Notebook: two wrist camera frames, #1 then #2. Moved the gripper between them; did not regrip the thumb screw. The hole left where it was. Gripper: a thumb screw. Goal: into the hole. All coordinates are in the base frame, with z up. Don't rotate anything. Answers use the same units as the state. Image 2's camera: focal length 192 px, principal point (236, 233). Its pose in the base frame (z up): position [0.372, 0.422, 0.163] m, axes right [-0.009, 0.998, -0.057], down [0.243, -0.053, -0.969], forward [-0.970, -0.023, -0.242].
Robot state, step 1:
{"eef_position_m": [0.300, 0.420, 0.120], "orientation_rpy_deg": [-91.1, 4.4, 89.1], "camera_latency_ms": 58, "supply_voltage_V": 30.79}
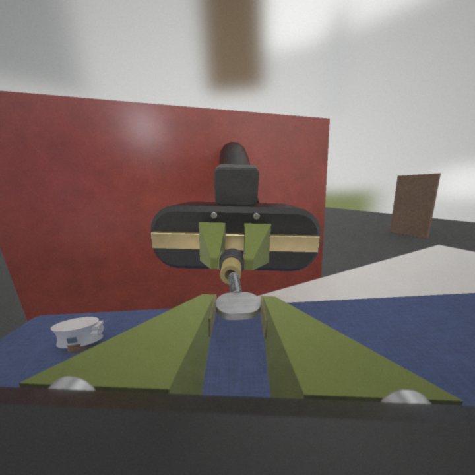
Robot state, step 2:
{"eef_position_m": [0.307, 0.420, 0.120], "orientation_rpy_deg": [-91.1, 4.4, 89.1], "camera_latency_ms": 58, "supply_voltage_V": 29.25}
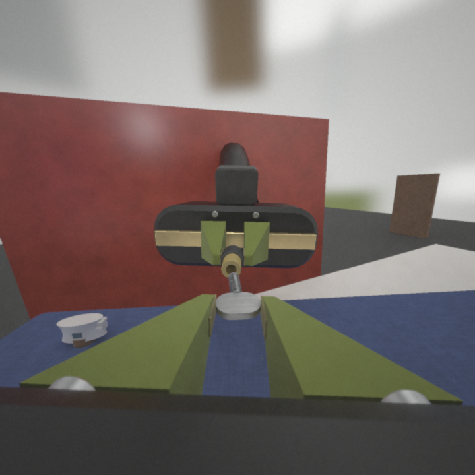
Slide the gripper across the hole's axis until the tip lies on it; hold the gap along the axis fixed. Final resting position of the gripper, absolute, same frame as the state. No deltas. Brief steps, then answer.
Now at [0.307, 0.420, 0.120]
Move by [0.000, -0.002, -0.001]
x: 0.307 + 0.000 = 0.307
y: 0.420 - 0.002 = 0.418
z: 0.120 - 0.001 = 0.119
Answer: [0.307, 0.418, 0.119]
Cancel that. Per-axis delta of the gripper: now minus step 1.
[0.007, 0.000, 0.000]
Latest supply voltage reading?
29.25 V
